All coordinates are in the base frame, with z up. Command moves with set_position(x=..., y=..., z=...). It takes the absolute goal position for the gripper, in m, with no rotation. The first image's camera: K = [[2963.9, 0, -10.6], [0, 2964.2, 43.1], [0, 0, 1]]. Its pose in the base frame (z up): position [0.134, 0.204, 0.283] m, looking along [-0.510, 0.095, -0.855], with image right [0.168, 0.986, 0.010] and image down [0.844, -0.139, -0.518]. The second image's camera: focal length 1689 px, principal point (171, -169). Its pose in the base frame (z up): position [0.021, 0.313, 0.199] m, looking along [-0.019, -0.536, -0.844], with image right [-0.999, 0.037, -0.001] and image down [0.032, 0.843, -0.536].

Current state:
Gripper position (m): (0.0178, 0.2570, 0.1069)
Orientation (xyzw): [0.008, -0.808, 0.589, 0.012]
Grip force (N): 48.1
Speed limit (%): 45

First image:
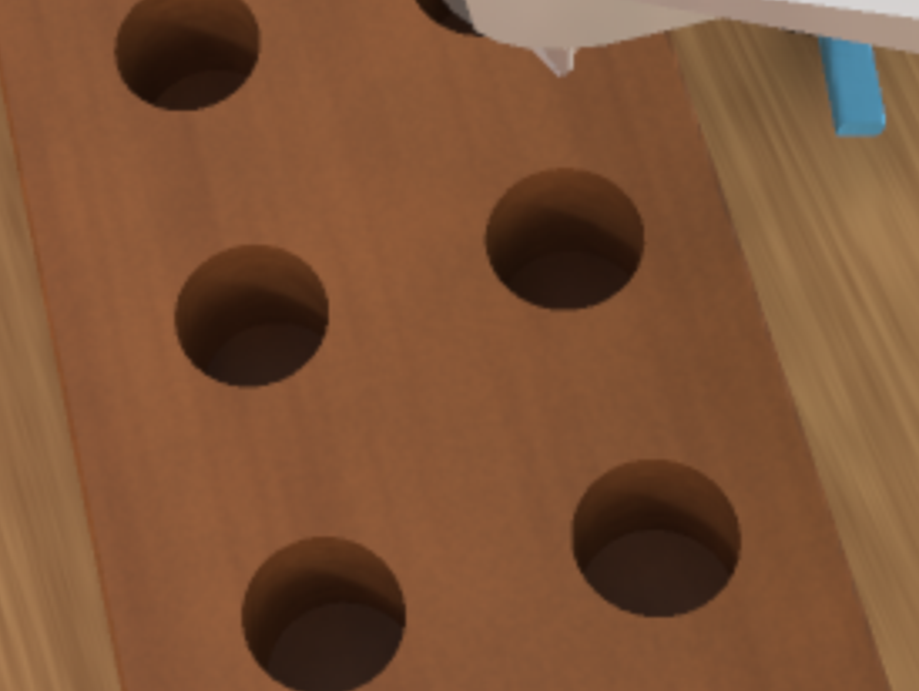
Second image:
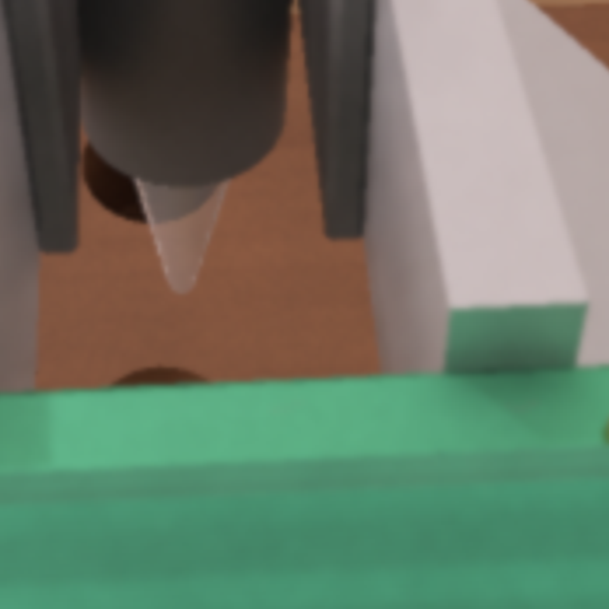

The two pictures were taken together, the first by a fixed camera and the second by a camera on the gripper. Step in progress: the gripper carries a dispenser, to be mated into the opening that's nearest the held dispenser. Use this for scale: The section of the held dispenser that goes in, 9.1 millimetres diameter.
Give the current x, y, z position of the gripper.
(0.0178, 0.2570, 0.1069)
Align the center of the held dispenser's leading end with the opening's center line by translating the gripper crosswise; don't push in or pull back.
set_position(x=0.0196, y=0.2557, z=0.1066)
